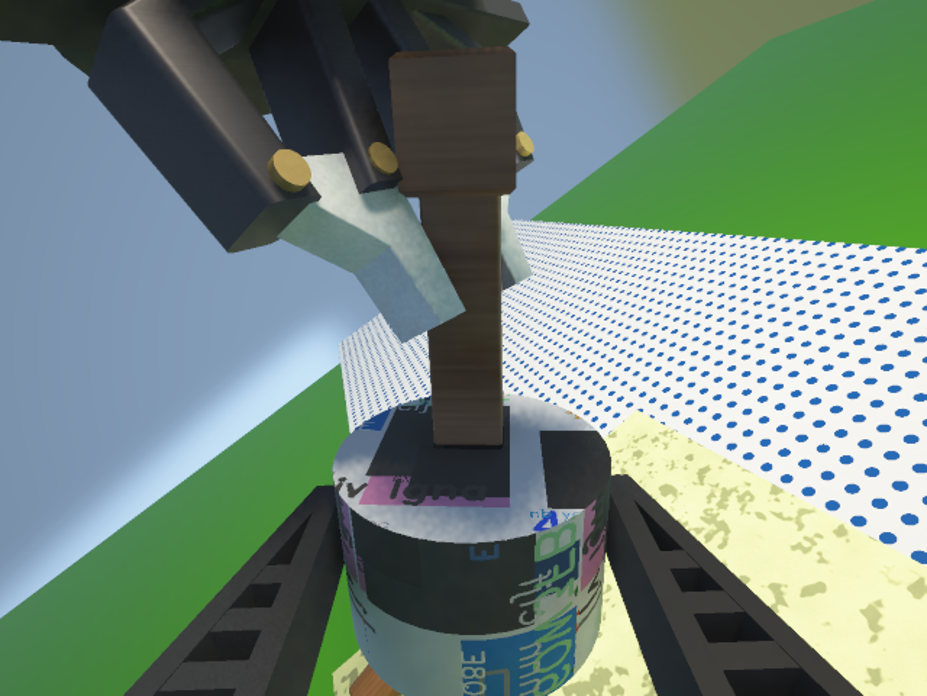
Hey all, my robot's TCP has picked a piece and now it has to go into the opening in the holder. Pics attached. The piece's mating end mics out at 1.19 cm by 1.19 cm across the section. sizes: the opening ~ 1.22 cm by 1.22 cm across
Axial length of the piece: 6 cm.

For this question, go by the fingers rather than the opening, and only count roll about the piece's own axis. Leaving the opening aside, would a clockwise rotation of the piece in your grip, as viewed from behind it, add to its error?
No
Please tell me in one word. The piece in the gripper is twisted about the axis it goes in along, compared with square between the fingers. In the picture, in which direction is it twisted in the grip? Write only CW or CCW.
CCW
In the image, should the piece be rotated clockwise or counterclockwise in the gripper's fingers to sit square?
clockwise
